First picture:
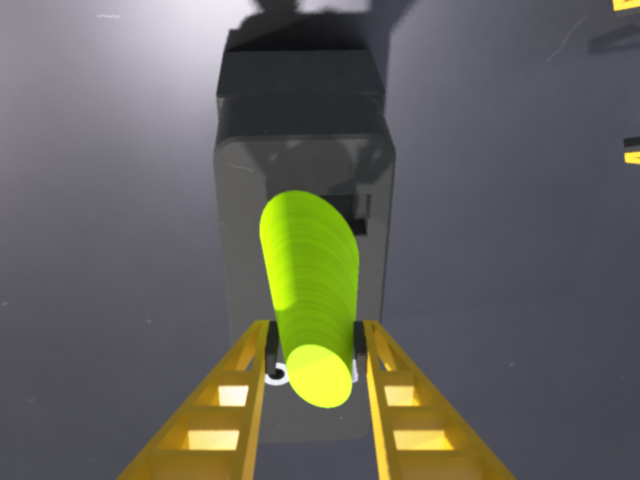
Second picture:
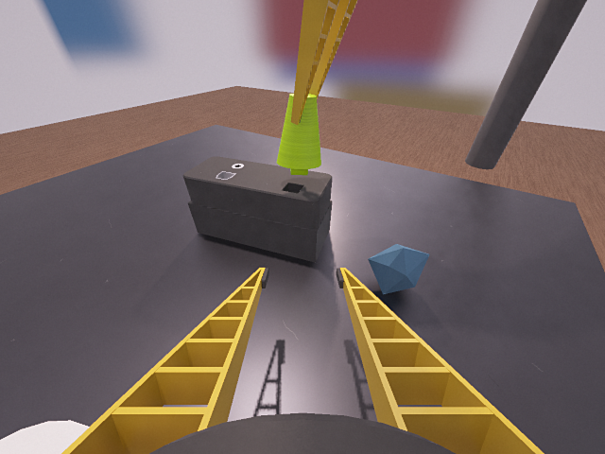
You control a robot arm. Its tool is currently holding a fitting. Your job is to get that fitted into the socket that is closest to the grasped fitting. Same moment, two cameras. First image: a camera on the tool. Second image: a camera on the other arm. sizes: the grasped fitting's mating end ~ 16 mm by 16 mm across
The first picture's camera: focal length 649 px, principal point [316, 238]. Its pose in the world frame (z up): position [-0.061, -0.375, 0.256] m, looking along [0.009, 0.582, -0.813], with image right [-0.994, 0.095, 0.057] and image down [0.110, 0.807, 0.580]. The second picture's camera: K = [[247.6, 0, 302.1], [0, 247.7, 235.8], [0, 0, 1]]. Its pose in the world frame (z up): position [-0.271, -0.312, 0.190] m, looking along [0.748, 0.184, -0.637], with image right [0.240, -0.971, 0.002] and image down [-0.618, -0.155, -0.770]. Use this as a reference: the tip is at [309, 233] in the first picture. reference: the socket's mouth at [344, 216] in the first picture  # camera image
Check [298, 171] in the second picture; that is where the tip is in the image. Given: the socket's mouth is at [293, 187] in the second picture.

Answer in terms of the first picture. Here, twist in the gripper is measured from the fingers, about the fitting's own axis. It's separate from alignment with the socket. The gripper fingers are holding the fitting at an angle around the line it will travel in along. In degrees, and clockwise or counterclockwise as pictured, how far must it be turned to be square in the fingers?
24 degrees, clockwise

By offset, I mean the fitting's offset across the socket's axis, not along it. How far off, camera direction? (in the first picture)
2.8 mm too close to the camera.

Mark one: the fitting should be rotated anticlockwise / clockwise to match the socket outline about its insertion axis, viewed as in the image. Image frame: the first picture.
clockwise

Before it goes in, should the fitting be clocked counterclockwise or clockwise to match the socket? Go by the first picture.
clockwise

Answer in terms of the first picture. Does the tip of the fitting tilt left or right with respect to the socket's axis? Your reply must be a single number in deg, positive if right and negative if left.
0

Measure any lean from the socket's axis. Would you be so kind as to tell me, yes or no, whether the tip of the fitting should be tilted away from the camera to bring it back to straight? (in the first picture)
No

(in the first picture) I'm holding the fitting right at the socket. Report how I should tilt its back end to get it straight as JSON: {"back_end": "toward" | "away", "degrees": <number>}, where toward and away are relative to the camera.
{"back_end": "away", "degrees": 4}

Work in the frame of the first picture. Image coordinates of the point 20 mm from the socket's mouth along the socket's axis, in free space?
[350, 251]

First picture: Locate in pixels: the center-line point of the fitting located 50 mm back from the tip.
[316, 336]

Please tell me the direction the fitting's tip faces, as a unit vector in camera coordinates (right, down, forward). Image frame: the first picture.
[-0.04, -0.53, 0.85]

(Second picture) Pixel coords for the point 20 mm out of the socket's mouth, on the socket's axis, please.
[292, 167]

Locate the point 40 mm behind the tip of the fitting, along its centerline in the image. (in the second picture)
[301, 127]

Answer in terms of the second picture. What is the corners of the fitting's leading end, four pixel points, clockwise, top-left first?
[290, 167], [305, 168], [307, 175], [291, 174]

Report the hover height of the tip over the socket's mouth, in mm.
11.3 mm

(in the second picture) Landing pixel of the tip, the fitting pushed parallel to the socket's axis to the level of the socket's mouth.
[298, 182]

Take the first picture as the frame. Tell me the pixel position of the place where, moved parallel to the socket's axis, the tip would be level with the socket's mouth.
[307, 213]

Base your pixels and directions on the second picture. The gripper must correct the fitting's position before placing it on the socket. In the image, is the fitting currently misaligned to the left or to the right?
To the right
